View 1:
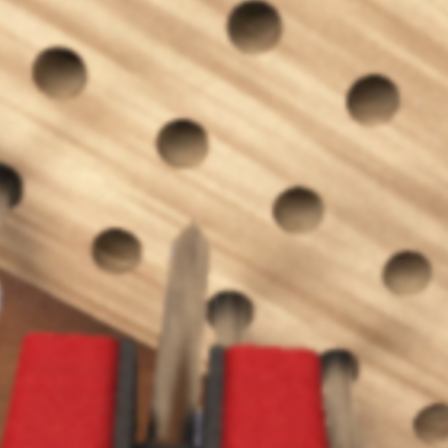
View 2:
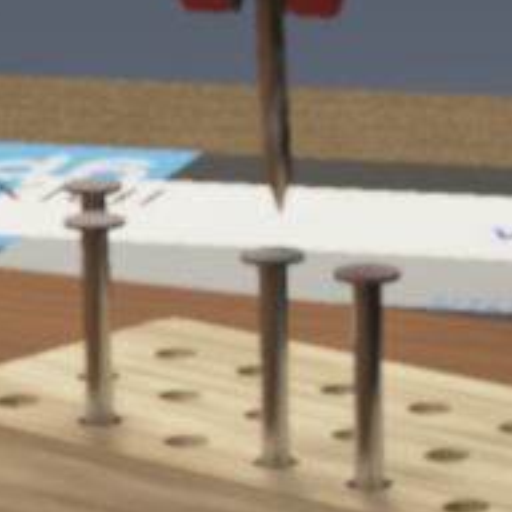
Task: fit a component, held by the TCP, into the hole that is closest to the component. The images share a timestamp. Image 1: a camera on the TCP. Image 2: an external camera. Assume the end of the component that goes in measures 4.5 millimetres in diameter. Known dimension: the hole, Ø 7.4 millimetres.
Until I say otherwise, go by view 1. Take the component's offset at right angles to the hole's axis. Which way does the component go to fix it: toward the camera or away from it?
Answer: Away from the camera, 3.3 mm.
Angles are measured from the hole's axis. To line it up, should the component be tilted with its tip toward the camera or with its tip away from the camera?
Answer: Tilt it 3° with its tip away from the camera.
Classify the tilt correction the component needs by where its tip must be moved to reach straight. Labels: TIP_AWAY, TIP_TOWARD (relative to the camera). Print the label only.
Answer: TIP_AWAY
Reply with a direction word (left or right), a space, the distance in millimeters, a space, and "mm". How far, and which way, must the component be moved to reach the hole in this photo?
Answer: left 2.0 mm
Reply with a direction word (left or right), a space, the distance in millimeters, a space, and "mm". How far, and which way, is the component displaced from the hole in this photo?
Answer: right 2.0 mm
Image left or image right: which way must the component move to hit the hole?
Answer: Image left
